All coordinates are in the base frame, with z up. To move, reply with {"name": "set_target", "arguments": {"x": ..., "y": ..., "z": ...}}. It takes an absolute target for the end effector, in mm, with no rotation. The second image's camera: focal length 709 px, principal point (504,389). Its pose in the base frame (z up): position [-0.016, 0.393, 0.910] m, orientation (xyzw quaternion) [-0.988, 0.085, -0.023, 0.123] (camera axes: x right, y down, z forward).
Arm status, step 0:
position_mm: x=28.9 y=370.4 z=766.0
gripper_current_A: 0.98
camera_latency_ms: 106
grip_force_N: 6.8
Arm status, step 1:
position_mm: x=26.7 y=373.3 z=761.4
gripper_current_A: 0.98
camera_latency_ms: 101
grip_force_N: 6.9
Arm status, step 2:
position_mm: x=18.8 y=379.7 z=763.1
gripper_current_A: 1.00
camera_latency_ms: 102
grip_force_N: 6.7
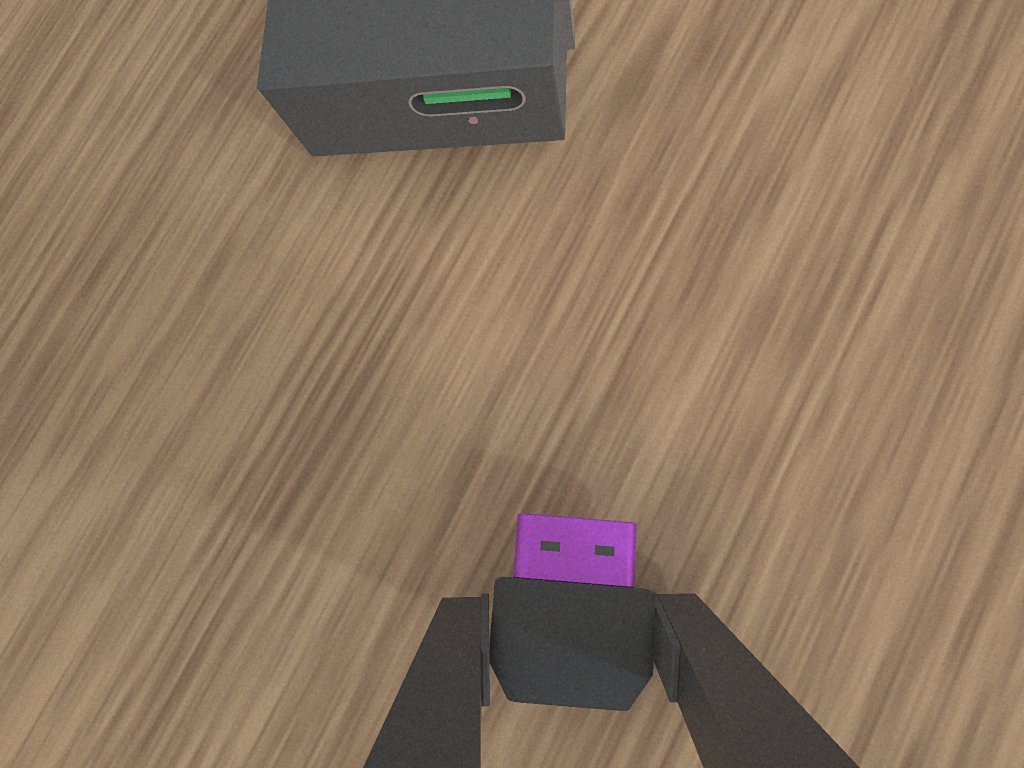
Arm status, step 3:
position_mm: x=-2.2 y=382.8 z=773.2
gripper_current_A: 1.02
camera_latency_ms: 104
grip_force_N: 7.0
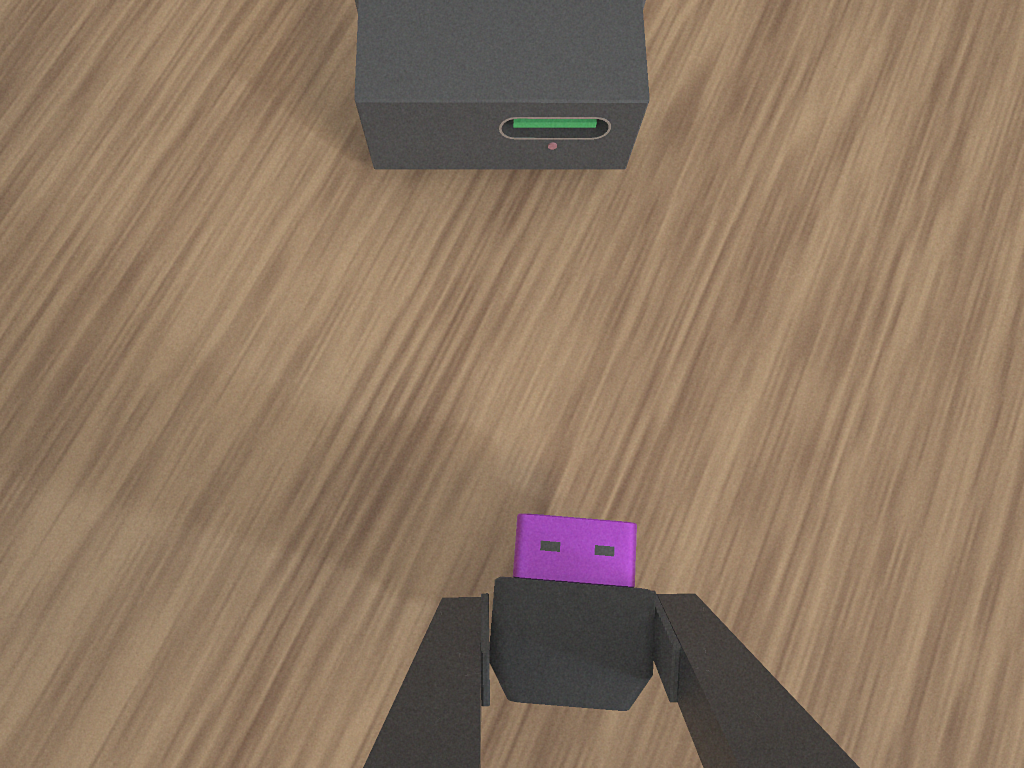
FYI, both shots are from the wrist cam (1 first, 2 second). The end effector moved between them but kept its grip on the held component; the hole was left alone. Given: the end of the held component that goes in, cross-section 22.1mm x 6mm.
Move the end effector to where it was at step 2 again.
{"name": "set_target", "arguments": {"x": 18.8, "y": 379.7, "z": 763.1}}

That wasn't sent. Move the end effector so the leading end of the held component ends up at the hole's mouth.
{"name": "set_target", "arguments": {"x": 9.6, "y": 464.2, "z": 773.0}}
